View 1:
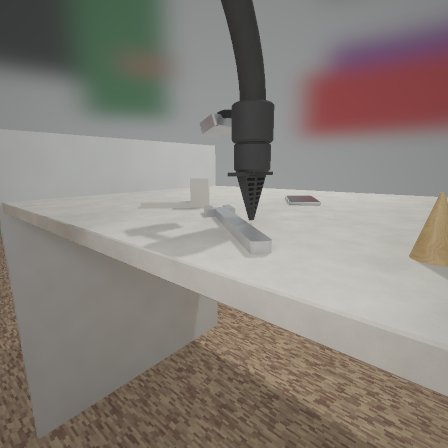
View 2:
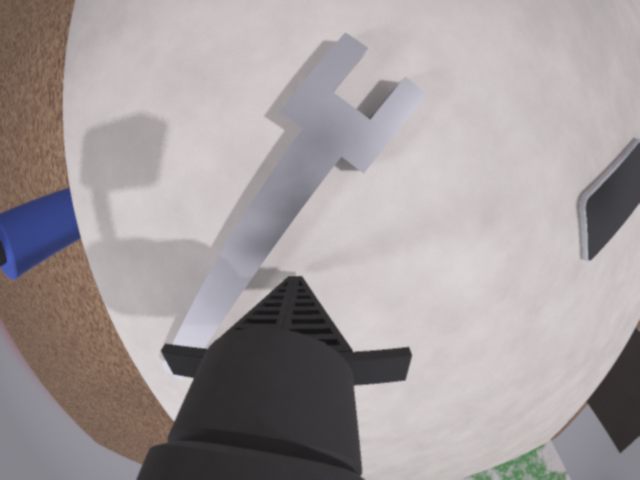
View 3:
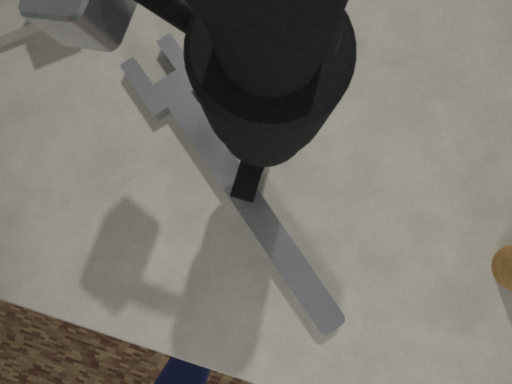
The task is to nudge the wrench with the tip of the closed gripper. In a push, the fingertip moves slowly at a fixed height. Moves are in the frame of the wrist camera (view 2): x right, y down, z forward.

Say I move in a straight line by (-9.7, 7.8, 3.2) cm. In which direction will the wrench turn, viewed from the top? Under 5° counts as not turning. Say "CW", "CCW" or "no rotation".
no rotation

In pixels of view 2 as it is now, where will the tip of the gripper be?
(192, 356)

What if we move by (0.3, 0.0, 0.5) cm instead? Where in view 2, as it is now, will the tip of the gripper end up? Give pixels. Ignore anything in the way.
(299, 277)
